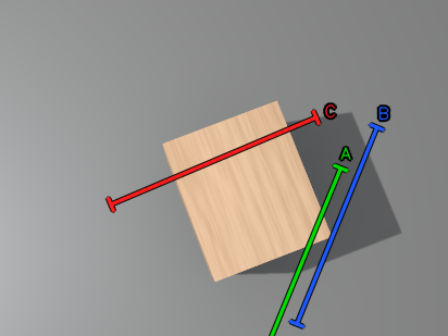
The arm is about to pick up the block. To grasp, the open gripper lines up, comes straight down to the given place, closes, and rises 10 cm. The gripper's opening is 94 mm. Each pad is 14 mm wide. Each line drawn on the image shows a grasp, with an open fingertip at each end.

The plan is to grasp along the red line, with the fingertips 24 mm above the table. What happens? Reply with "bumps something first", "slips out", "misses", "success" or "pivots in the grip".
success
